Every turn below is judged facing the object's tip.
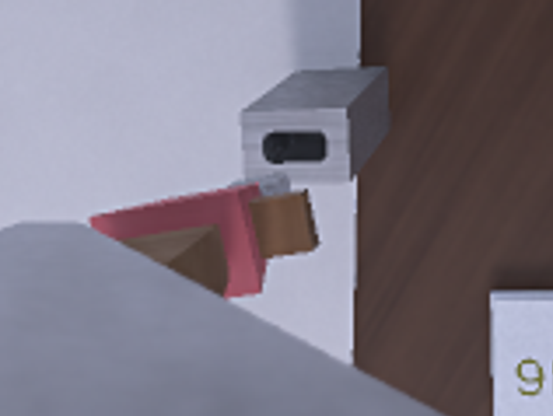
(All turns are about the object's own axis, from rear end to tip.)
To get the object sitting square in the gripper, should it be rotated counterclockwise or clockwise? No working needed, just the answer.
counterclockwise
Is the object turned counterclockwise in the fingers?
no
